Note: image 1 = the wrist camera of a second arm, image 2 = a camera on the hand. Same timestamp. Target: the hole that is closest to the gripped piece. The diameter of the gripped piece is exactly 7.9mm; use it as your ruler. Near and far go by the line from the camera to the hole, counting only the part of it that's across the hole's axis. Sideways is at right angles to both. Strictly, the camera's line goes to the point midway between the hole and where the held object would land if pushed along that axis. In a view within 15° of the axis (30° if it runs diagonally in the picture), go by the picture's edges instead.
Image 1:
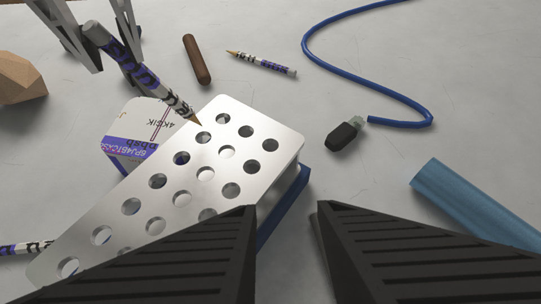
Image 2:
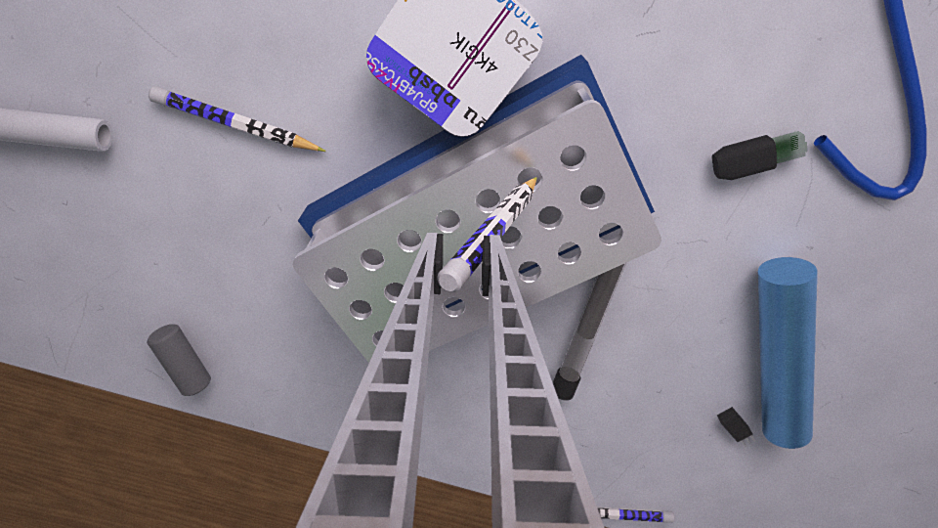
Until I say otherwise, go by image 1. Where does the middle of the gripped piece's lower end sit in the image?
[202, 126]
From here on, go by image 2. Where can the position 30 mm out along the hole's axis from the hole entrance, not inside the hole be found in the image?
[535, 208]
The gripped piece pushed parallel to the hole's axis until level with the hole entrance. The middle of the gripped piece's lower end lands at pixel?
[534, 172]
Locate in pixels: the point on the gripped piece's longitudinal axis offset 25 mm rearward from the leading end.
[516, 200]
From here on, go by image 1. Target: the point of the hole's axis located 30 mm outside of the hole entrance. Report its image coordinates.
[193, 106]
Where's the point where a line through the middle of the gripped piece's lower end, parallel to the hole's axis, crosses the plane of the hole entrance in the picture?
[204, 132]
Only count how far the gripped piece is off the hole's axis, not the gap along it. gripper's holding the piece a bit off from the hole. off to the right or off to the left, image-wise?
to the right
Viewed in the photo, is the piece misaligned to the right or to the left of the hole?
Right
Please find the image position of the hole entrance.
[203, 137]
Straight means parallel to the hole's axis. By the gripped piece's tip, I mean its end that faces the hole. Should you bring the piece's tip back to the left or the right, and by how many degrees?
The left, 21°
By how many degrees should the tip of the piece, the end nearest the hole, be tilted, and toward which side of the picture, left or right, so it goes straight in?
21° to the left
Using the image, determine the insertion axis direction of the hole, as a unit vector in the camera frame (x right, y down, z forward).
[0.01, 0.59, 0.81]
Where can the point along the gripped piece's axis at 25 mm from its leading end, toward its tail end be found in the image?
[179, 106]
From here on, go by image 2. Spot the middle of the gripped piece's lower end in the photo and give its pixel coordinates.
[536, 178]
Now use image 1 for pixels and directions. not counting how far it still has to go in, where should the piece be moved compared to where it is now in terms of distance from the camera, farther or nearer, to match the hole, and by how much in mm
nearer, 4 mm
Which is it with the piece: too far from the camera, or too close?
Too far from the camera, 4 mm.
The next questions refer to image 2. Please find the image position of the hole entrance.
[529, 179]
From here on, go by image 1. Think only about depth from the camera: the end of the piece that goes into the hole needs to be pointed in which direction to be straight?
Toward the camera
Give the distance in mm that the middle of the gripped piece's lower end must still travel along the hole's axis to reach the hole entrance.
7 mm
